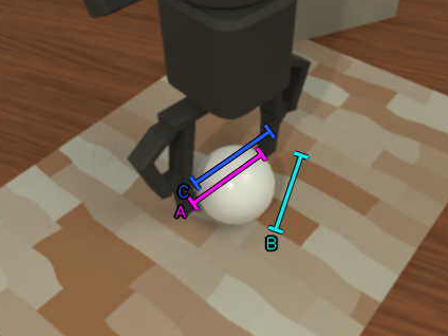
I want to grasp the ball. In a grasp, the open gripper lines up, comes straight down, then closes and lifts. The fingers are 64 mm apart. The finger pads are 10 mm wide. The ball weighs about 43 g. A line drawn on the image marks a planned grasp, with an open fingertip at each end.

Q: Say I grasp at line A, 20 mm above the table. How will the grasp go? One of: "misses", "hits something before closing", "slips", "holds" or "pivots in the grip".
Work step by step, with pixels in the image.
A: Open fingertips: (193, 203) and (261, 154)
Way in: clear.
The fingers overlap it by 31 mm from their tips.
Width at the pads: 49 mm
Once gripped, the pads press on it about 20° from head-on.
Weight: about 43 g
Center of mass: (234, 184), 11 mm horizontally from the middle of where it's gripped
The pads can hold that.
Answer: holds
